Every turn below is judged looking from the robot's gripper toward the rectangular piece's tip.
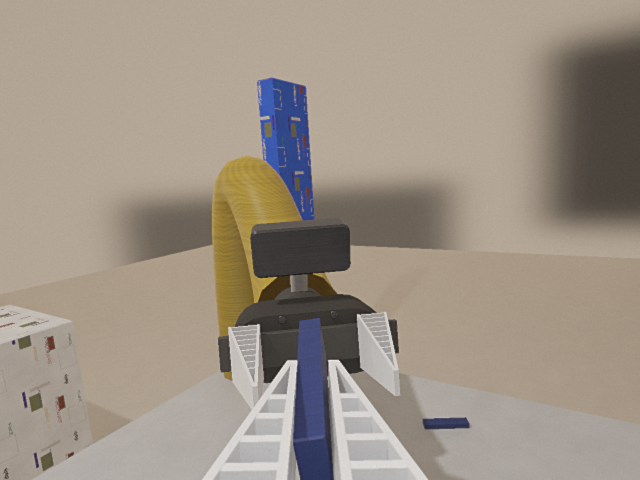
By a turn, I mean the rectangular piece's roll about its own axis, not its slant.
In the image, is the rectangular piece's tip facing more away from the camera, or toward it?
Away

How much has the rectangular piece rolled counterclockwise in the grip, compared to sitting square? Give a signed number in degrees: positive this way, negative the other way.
8.7

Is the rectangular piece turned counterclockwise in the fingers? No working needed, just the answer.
Yes
